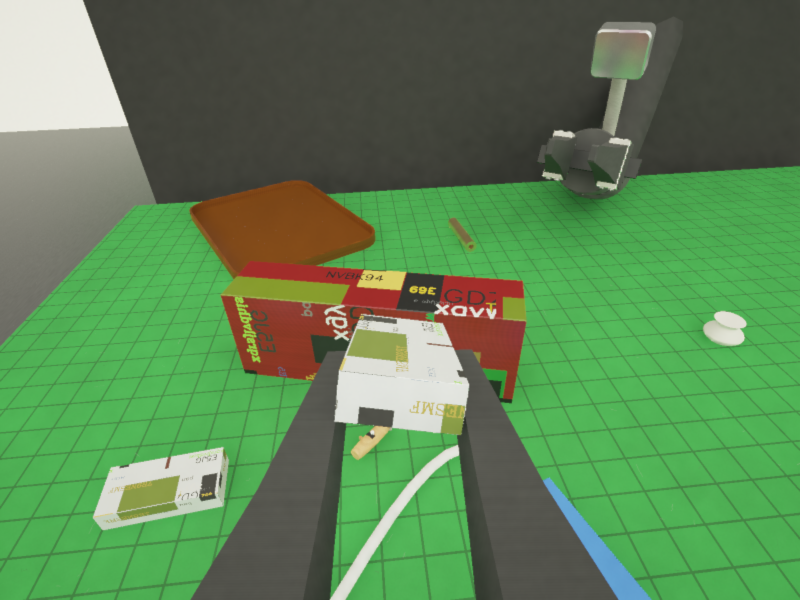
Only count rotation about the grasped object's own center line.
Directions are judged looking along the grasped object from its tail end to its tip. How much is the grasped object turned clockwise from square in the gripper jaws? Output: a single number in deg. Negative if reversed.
7

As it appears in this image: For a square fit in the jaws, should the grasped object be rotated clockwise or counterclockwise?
counterclockwise

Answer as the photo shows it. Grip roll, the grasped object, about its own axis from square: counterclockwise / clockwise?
clockwise
